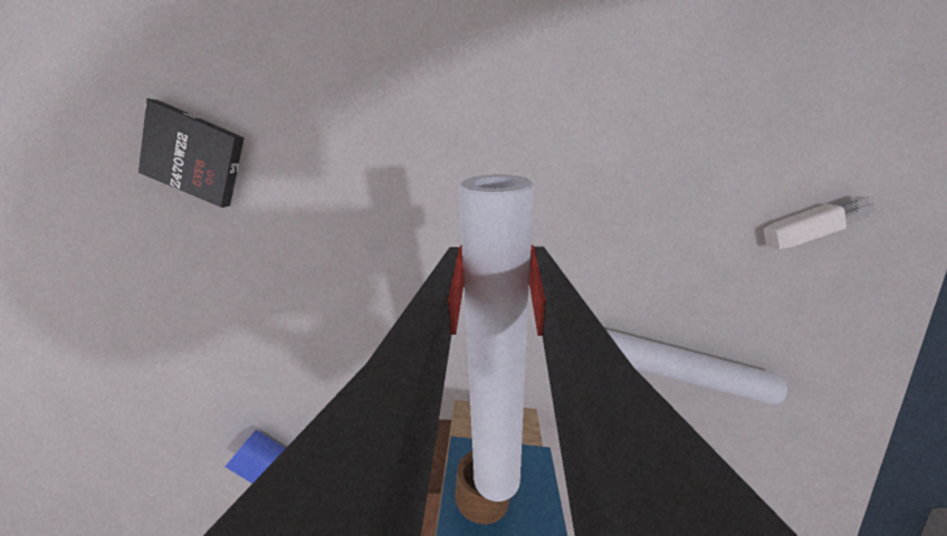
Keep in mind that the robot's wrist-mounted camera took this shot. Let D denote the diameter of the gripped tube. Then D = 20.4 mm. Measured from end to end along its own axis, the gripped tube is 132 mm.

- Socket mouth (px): (485, 471)
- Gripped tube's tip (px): (497, 477)
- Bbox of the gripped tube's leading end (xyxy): [474, 456, 519, 501]
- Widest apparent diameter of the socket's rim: 46 px
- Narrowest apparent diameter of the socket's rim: 38 px
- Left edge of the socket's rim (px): (463, 466)
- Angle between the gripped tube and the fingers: 90°
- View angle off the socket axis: 42°
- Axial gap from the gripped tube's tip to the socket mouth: 3.9 mm
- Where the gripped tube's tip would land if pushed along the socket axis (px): (496, 484)

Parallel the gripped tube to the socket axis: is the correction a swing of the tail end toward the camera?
No

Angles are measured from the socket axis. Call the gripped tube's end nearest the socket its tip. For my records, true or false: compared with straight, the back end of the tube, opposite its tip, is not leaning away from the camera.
True

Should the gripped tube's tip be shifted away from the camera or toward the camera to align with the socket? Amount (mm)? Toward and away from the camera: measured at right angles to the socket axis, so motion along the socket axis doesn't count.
5.3 mm away

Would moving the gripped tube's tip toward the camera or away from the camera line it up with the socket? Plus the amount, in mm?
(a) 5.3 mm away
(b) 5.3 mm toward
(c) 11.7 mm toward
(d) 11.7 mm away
a

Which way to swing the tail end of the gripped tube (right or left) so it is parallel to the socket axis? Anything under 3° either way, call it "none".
Right

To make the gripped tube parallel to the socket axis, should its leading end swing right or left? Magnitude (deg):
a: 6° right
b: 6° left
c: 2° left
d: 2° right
b
